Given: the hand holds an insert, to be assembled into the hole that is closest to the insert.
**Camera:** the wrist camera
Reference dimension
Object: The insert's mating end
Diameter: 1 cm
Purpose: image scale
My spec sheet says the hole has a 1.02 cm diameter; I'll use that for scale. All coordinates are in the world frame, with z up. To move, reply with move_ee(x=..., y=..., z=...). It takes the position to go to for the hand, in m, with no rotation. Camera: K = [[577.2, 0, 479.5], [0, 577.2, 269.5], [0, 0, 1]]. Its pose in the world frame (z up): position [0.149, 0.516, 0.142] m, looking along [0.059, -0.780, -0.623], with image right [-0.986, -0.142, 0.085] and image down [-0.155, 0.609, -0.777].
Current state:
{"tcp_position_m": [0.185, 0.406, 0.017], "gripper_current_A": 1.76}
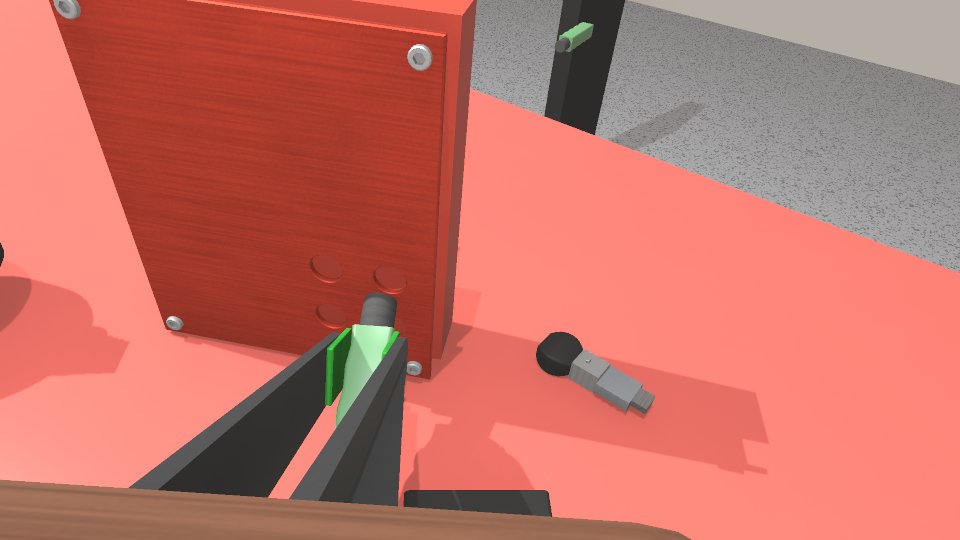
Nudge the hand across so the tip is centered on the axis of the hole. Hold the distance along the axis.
move_ee(x=0.183, y=0.406, z=0.022)

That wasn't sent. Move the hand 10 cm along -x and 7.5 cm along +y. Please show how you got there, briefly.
Now at [0.185, 0.406, 0.017]
Move by [-0.100, 0.075, 0.000]
x: 0.185 - 0.100 = 0.085
y: 0.406 + 0.075 = 0.481
z: 0.017 + 0.000 = 0.017
Final answer: move_ee(x=0.085, y=0.481, z=0.017)

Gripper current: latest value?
1.76 A
